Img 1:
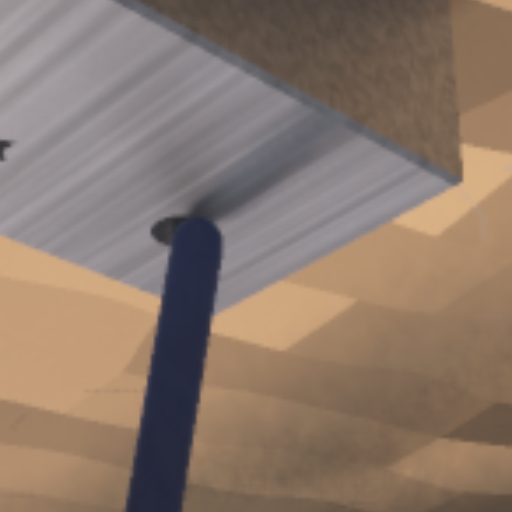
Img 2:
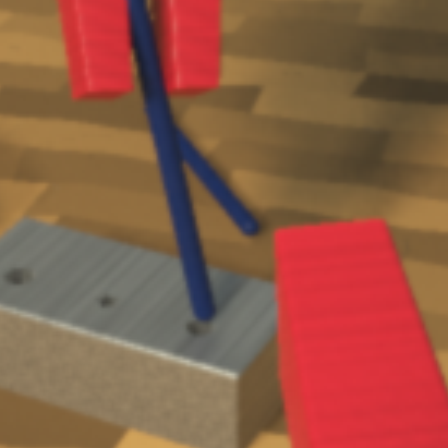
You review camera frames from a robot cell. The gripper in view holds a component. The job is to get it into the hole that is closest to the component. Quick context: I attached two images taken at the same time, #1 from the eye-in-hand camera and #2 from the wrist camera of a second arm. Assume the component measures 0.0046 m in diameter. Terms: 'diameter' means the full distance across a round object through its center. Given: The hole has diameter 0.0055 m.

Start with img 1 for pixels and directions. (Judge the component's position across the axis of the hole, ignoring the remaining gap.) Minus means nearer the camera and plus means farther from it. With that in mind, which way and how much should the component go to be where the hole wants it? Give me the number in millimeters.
+1.7 mm
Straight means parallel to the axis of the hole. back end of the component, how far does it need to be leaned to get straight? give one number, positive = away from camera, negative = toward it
+7.0°
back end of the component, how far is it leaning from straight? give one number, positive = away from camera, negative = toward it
-7.0°
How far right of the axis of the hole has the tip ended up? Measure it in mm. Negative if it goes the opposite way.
1.7
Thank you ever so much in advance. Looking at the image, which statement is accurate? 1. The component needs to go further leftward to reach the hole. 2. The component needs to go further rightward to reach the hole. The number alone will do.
1
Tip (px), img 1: [201, 223]
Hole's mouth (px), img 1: [181, 231]
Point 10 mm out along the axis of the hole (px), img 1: [184, 334]
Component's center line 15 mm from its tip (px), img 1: [176, 369]
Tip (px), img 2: [206, 319]
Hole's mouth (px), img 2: [200, 327]
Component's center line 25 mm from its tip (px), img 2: [180, 206]
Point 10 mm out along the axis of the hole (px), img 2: [199, 283]
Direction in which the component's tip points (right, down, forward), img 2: [0.18, 0.88, 0.45]
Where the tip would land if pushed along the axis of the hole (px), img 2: [206, 320]
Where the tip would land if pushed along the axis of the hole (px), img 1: [200, 220]
